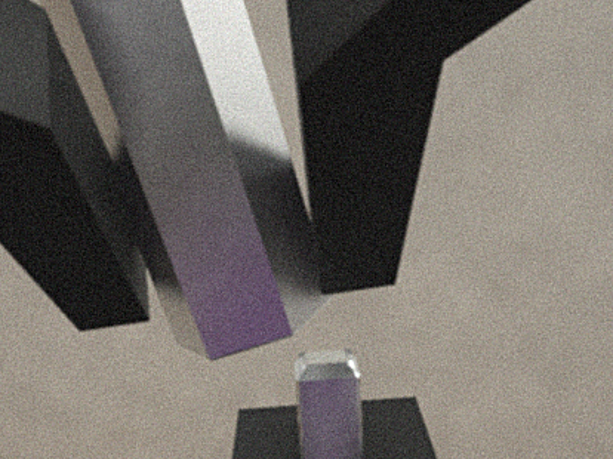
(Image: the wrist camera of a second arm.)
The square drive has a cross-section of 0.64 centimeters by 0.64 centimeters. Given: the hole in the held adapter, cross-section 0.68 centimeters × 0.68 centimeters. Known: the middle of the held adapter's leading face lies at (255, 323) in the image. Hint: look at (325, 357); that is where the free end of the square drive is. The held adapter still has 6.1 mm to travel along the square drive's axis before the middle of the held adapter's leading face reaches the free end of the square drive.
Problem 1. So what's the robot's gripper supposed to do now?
Swing the held adapter's rear end 14° right and 4° to the far side, pivoting on its leading end. Turn it 32° counterclockwise, as seen from its rear end. Move the held adapter 6 mm right and 8 mm to the far side. Then slide it straight on.
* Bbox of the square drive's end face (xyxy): [299, 347, 354, 367]
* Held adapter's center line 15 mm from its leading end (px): (195, 156)
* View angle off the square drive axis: 72°
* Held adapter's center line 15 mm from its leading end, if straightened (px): (239, 145)
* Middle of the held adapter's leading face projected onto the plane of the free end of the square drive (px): (260, 388)
